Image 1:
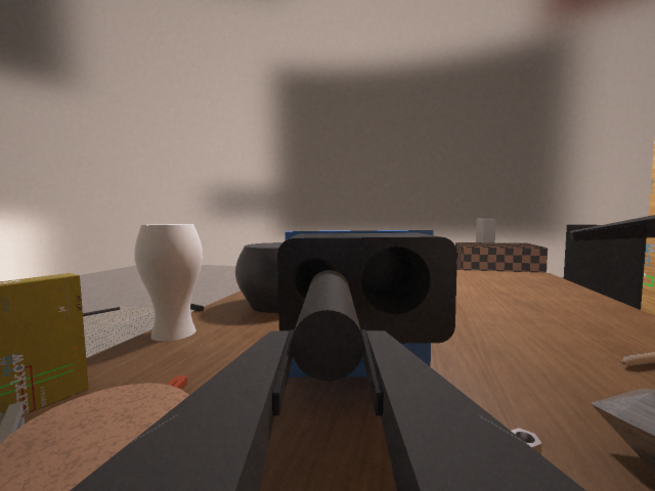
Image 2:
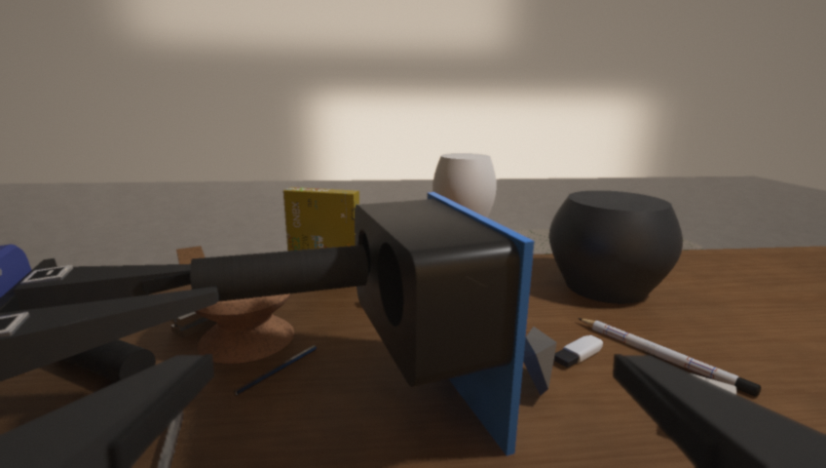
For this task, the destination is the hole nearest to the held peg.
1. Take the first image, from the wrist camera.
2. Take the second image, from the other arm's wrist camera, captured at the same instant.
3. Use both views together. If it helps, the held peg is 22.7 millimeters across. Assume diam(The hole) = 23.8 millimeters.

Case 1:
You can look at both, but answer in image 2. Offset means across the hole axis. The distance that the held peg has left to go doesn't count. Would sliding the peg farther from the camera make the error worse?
No

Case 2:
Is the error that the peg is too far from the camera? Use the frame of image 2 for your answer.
No
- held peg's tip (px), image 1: (329, 289)
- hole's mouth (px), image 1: (314, 281)
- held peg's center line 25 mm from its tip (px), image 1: (328, 299)
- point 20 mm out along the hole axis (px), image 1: (313, 289)
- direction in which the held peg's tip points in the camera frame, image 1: [0.01, -0.07, 1.00]
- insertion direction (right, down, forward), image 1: [0.00, -0.09, 1.00]
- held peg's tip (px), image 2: (362, 265)
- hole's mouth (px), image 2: (364, 253)
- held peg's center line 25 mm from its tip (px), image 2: (317, 269)
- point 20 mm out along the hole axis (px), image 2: (329, 256)
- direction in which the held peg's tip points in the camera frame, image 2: [0.94, -0.07, 0.34]
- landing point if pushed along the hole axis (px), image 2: (368, 264)
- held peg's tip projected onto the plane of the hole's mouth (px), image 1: (329, 288)
